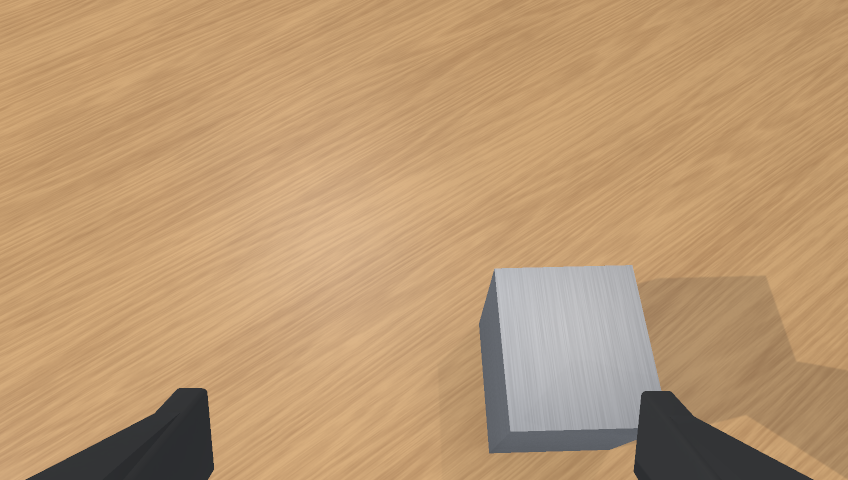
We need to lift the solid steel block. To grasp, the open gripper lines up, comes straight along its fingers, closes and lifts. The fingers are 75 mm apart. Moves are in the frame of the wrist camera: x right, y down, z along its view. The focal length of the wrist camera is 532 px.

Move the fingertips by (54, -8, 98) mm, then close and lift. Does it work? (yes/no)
yes

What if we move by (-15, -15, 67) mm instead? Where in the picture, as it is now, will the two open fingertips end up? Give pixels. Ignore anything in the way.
(250, 302) and (497, 304)

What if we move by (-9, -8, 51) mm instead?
(254, 334) and (529, 336)

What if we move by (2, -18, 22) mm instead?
(259, 313) and (603, 315)

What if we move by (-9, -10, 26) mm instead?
(217, 343) and (548, 345)

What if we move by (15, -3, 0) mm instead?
(297, 412) and (721, 415)
